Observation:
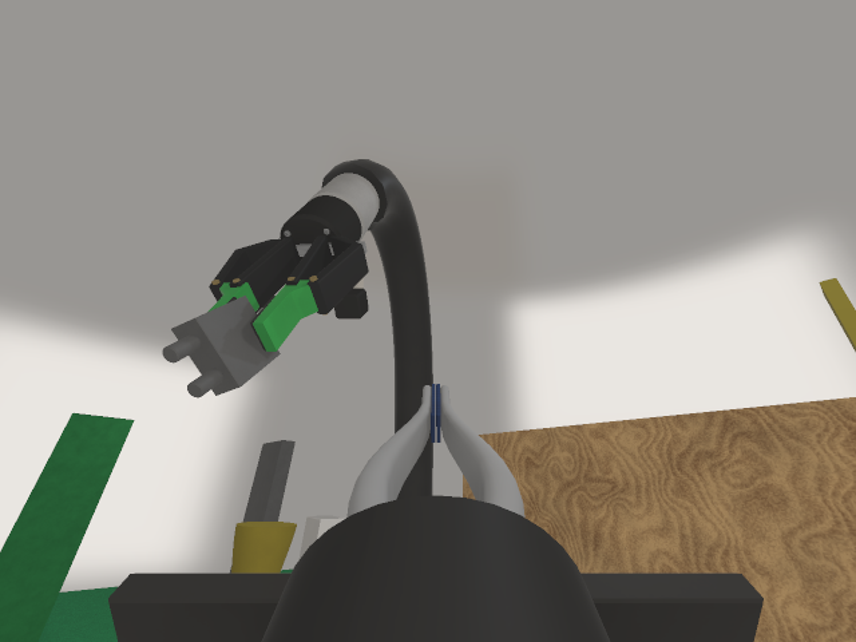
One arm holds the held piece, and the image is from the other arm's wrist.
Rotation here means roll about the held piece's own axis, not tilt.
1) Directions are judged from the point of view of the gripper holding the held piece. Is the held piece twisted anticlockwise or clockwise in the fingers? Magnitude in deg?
20 degrees clockwise
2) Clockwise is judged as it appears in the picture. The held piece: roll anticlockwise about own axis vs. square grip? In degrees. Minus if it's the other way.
+20
